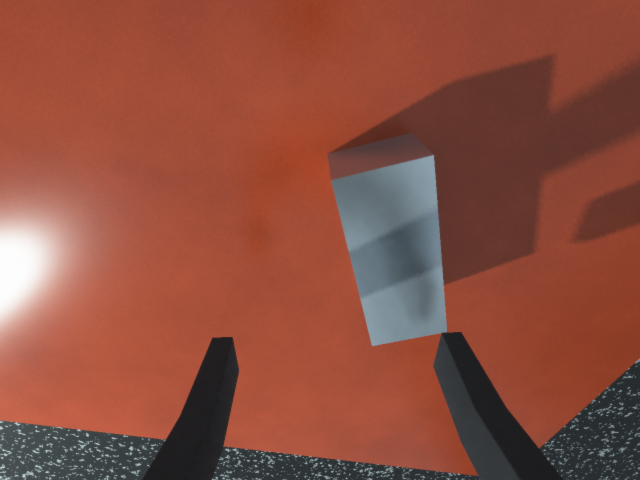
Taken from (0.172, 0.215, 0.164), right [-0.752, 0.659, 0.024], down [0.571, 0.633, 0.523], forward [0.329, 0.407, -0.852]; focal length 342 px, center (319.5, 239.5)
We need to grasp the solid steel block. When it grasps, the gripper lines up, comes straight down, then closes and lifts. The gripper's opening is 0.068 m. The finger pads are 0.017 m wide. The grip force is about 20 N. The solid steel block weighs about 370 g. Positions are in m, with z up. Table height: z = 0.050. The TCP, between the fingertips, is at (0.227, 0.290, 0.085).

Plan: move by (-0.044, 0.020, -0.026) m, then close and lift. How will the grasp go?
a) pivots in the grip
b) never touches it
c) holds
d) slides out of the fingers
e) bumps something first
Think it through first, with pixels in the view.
Open fingertips: (365, 272) and (541, 269)
Their height above the table: 0.010 m
Way in: a finger hits the solid steel block at (368, 314).
Answer: e

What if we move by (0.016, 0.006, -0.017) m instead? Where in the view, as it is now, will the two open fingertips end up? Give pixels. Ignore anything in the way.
(229, 344) and (397, 341)
